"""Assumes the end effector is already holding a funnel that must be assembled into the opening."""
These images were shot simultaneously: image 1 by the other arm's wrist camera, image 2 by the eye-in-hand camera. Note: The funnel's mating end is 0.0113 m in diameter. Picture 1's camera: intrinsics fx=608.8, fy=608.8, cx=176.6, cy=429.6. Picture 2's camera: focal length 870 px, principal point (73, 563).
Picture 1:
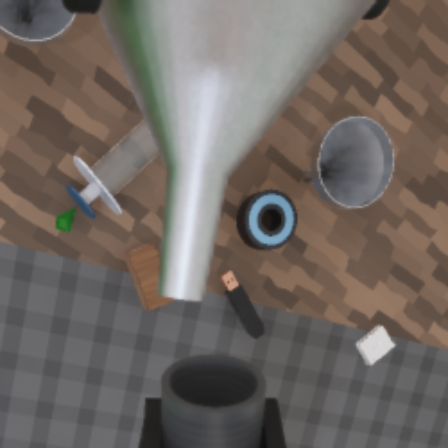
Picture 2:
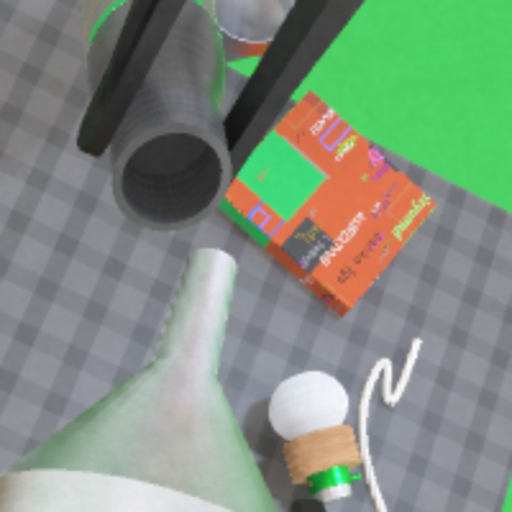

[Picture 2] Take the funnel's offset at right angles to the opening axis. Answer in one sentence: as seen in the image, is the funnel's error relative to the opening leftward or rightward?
Its error is rightward.
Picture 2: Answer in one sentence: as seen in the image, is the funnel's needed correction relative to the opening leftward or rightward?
Its needed correction is leftward.
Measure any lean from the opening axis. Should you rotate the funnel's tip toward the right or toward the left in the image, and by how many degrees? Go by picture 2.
Toward the left, 20°
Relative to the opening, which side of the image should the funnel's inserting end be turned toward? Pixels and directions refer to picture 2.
Left
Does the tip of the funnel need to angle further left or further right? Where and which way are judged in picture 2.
Further left
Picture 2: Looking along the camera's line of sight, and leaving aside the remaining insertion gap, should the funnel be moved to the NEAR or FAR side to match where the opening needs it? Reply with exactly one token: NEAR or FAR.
NEAR
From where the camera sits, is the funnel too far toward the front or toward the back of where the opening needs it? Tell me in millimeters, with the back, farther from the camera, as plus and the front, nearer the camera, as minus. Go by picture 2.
+5.3 mm
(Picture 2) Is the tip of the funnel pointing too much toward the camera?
Yes
